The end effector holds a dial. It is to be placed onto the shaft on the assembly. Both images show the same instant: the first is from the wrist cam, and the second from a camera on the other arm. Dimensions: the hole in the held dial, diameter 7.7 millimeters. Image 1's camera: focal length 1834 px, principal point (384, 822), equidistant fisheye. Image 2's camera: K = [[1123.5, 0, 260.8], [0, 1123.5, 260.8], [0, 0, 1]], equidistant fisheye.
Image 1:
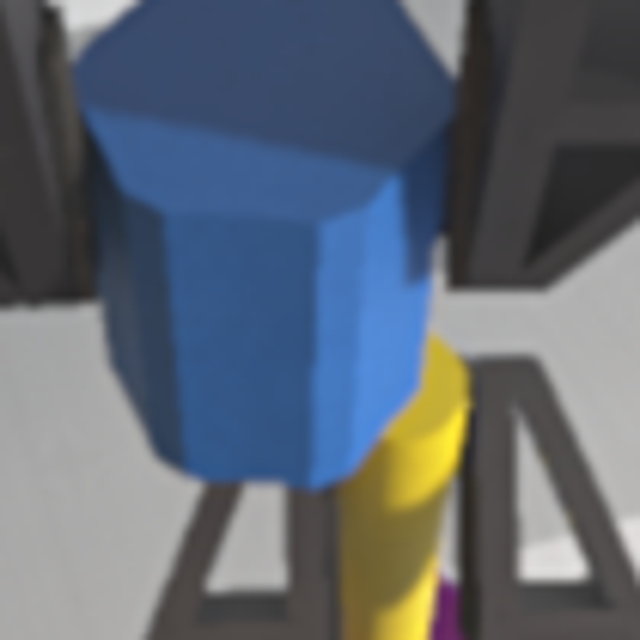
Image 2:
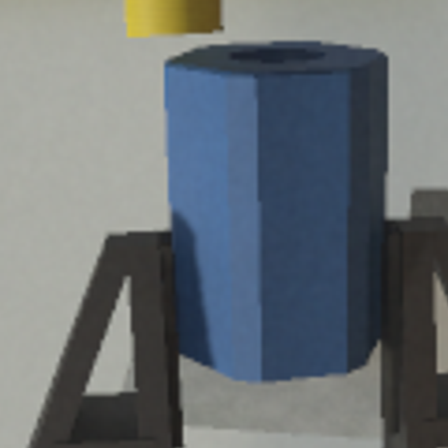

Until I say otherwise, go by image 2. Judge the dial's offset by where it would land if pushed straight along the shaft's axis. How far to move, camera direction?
0.9 mm toward the camera.
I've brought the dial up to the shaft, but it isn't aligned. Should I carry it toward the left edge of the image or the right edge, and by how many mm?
The left edge, 7.8 mm
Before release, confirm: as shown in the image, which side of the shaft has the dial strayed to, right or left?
Right
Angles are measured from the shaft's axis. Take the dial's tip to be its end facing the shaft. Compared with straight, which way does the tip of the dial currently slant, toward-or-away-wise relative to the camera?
Toward the camera
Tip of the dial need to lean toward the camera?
No
